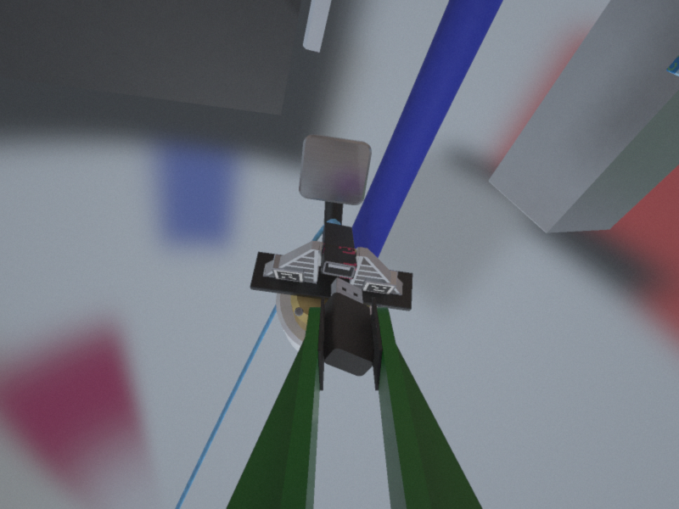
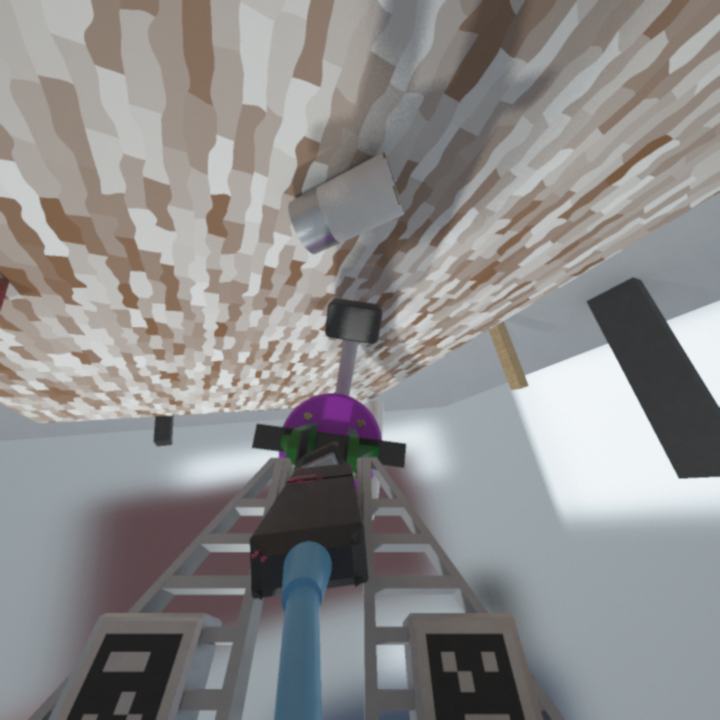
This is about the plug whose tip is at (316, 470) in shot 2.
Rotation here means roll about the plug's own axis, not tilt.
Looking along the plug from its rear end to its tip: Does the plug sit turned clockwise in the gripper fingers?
Yes
